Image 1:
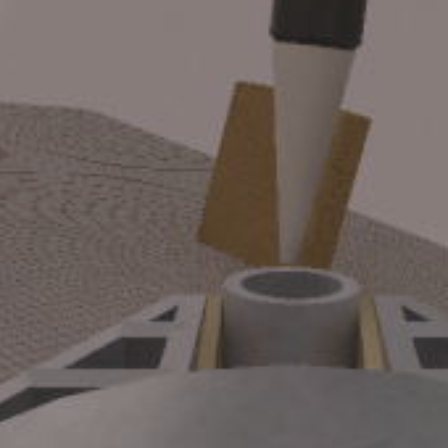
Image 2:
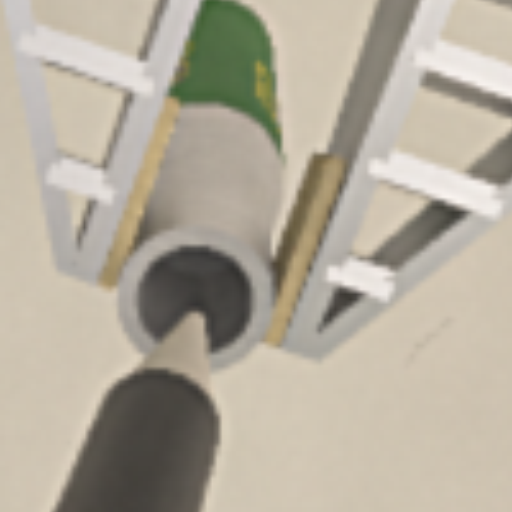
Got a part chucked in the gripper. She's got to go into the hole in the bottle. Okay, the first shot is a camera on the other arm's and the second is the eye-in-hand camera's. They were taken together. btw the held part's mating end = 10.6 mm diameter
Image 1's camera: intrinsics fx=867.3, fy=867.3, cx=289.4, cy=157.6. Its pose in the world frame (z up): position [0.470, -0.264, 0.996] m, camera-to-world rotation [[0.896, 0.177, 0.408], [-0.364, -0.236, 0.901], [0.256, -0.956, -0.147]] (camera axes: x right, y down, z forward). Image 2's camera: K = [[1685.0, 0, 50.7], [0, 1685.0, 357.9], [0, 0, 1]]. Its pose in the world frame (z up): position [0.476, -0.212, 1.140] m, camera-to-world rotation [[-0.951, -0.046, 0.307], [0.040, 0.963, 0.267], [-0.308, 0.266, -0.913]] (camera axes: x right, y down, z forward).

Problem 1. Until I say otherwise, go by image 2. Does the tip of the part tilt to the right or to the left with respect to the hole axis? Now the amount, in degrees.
Right, 5 degrees

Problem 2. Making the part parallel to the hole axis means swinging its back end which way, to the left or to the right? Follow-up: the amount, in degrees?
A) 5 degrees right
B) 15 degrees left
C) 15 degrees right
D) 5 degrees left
A

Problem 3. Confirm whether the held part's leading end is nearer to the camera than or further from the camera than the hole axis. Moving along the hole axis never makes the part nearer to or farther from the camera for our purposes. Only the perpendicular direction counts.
Further
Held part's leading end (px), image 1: [288, 262]
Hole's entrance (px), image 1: [291, 284]
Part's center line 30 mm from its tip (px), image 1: [316, 28]
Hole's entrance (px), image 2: [194, 301]
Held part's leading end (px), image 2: [194, 321]
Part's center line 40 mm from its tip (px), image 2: [140, 478]
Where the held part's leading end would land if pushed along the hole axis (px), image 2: [195, 313]
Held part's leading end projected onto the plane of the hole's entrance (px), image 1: [287, 281]
